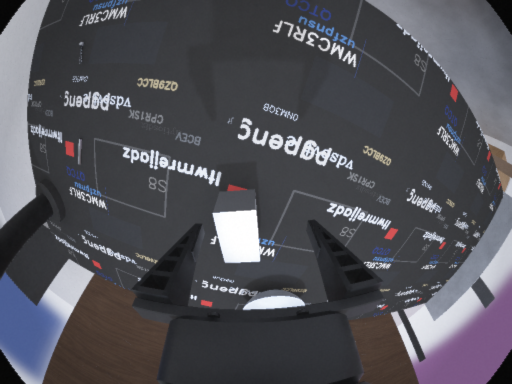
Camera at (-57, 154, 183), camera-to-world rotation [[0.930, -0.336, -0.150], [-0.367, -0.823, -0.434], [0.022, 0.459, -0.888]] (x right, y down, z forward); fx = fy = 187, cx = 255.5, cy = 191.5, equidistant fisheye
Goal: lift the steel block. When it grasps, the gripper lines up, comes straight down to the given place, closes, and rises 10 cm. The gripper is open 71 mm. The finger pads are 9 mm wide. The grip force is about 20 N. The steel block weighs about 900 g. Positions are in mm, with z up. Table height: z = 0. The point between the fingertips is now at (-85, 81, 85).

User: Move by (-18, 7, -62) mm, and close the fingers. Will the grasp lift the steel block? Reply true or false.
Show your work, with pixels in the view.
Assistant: Open fingertips: (198, 188) and (271, 186)
Their height above the table: 23 mm
Way in: clear.
Between the pads: nothing. They close 9 mm to the side of it.
Answer: false
